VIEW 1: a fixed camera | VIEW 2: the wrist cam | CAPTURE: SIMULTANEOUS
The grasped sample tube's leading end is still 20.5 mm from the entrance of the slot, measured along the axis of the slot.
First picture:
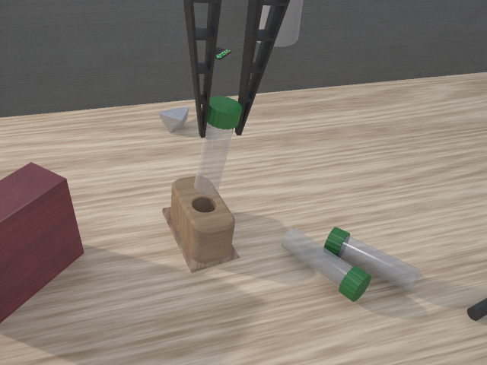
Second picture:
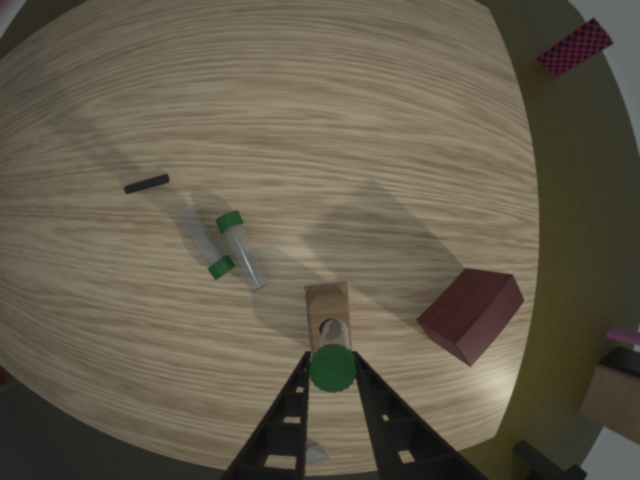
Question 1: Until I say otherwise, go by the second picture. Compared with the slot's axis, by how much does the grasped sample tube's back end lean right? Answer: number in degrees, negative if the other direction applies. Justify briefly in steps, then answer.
Leading end at (335, 330)
50 mm back along its center line: (333, 358)
If it were straight, that would be at (341, 362)
The difference has a component of 7.2 px left
At about 1.91 px/mm, that's 7.2 / 1.91 = 3.8 mm
Its back end leans asin(3.8 / 50) = 4° that way, so its leading end points right
=> -4
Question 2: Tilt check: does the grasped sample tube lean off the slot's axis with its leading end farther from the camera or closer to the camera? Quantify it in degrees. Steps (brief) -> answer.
Leading end at (335, 330)
50 mm back along its center line: (333, 358)
If it were straight, that would be at (341, 362)
The difference has a component of 5.0 px closer to the camera
At about 1.63 px/mm, that's 5.0 / 1.63 = 3.1 mm
Its back end leans asin(3.1 / 50) = 4° that way, so its leading end points farther from the camera
=> farther, 4°
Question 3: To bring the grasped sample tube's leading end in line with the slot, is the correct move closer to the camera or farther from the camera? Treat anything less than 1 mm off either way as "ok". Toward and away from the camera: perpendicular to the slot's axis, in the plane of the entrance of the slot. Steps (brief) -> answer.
The second picture: leading end at (335, 330), slot at (330, 329)
The first picture: leading end at (206, 187), slot at (204, 203)
Let g be the gap along the axis, d the offset away from the second picture's camera, and s the offset to the right in the second picture
s ≈ 3.3 mm
In the second picture it looks 1.1 mm out along the axis: 0.35 g + 0.94 d - 0.02 s = 1.1
In the first picture it looks 11.5 mm out along the axis: 0.78 g + 0.55 d - 0.31 s = 11.5
Solving: g = 20.6 mm, d = -6.4 mm
=> farther
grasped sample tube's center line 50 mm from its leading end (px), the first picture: (219, 128)
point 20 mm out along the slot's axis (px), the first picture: (206, 182)
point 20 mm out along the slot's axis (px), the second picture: (332, 339)
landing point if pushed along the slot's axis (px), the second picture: (333, 321)
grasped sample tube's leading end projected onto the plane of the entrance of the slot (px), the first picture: (204, 209)
